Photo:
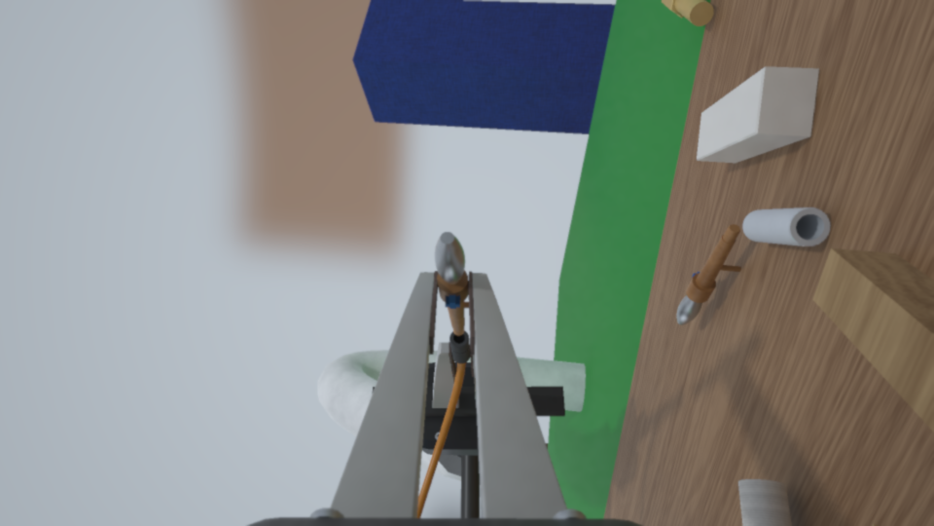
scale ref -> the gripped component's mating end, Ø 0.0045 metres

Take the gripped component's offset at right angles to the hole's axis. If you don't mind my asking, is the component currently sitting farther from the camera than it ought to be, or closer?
closer
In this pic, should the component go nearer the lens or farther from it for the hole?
Farther
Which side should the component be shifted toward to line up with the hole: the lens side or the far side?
the far side
